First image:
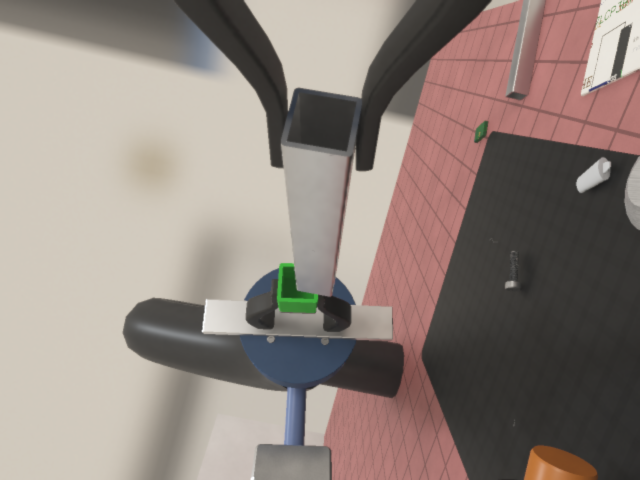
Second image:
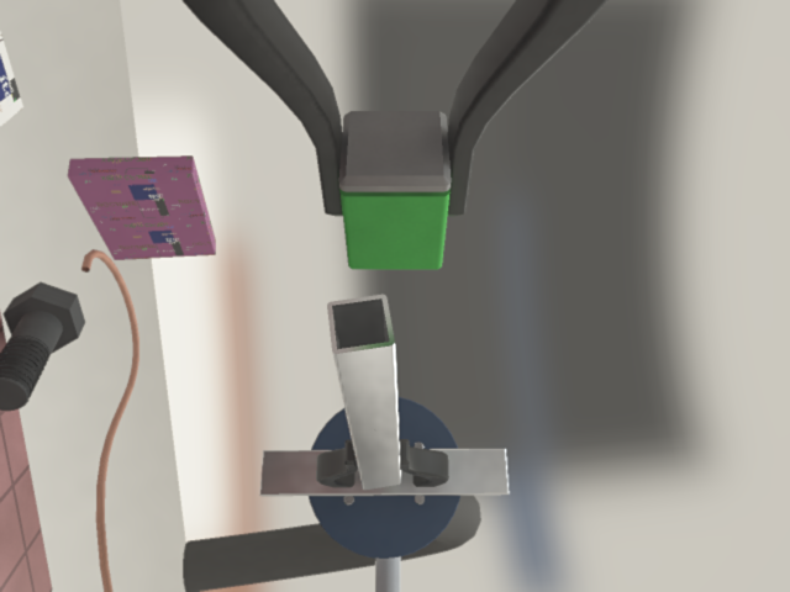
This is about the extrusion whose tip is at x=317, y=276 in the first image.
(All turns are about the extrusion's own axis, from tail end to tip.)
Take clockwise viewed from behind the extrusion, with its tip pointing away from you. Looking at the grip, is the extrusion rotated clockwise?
yes
